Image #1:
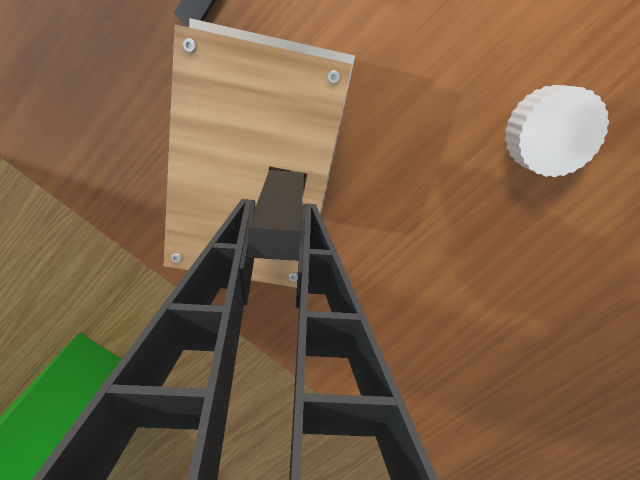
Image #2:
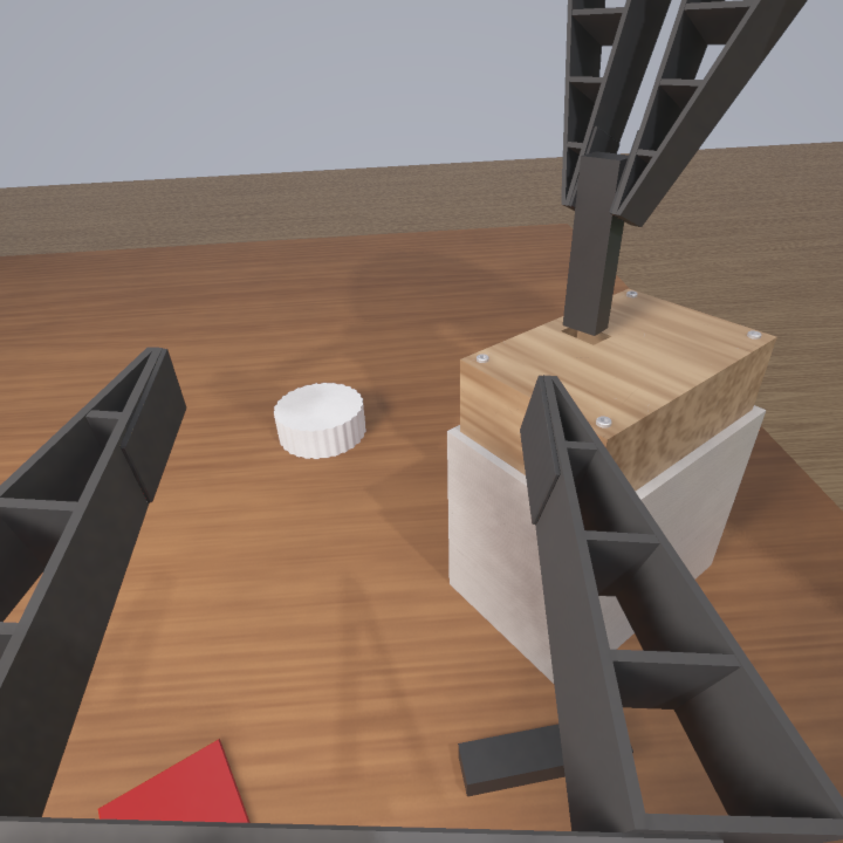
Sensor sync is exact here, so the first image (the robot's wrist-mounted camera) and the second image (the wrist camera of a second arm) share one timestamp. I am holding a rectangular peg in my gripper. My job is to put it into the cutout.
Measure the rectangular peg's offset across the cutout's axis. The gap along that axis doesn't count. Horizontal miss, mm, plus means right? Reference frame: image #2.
-0.6 mm

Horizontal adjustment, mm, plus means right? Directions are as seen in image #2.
0.6 mm

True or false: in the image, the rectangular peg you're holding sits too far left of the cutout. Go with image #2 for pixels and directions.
True

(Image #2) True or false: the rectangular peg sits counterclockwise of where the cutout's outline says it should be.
True.

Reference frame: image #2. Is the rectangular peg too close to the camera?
Yes.

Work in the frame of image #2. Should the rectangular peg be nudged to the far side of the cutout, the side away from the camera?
Yes
